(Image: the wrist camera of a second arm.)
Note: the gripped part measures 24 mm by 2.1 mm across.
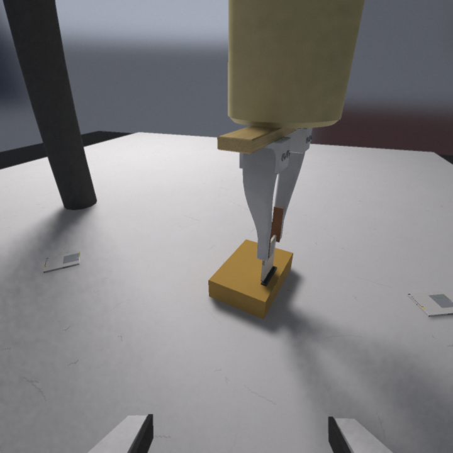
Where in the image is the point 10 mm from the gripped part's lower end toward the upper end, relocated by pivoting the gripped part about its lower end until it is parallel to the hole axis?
(268, 263)
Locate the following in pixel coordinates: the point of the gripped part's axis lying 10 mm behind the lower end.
(268, 263)
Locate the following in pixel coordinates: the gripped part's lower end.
(267, 273)
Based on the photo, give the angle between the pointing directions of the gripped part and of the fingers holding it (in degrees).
0°
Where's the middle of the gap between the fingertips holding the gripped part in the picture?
(269, 248)
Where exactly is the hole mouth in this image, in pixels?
(269, 274)
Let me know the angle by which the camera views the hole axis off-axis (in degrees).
50°
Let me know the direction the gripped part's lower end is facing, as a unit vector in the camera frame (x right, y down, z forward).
[0.00, 0.87, 0.49]
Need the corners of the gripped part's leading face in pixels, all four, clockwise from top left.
(270, 265), (273, 265), (262, 281), (260, 280)
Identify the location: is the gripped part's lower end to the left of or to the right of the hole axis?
left
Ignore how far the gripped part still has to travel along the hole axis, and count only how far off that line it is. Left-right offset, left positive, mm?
2.1 mm
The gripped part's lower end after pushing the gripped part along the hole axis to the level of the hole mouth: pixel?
(266, 275)
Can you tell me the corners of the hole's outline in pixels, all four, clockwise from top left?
(272, 266), (275, 267), (265, 283), (262, 282)
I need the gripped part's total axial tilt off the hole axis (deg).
0°
